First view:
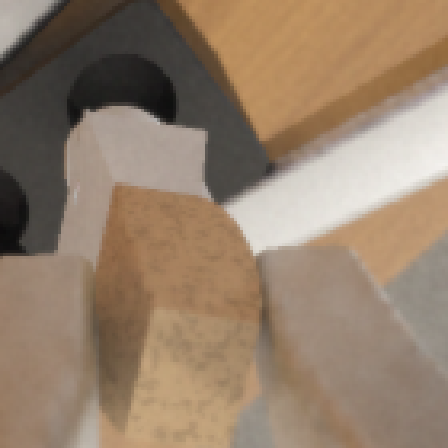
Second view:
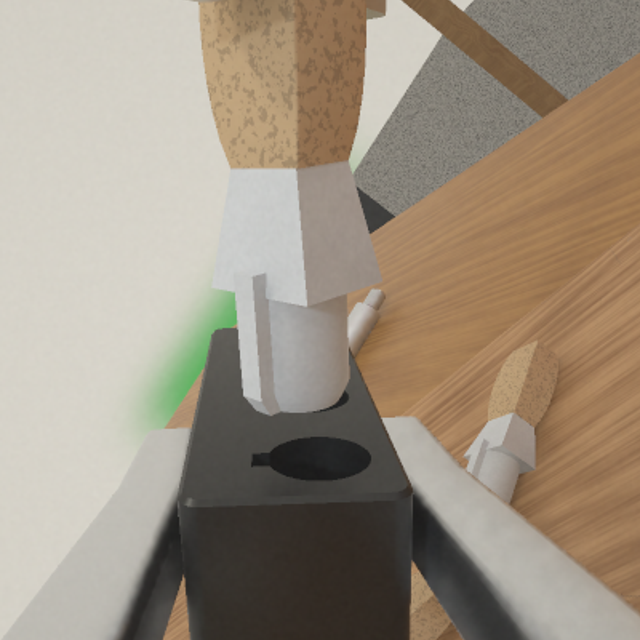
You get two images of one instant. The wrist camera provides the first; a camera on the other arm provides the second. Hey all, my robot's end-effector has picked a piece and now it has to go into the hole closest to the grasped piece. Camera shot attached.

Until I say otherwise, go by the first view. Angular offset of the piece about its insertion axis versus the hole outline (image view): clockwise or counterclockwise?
counterclockwise

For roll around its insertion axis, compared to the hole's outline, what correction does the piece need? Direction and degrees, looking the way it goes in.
Clockwise 42°

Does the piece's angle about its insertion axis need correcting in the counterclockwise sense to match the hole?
No.

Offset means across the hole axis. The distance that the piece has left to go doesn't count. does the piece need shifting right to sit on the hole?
yes

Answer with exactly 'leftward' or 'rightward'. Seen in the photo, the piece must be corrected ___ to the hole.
rightward

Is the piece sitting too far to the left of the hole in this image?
Yes

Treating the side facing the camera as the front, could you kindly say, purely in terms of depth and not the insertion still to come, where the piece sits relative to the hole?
Behind it

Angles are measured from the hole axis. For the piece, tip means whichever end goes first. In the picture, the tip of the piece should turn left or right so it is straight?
right

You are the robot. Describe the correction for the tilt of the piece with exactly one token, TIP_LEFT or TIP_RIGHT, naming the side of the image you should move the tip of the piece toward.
TIP_RIGHT
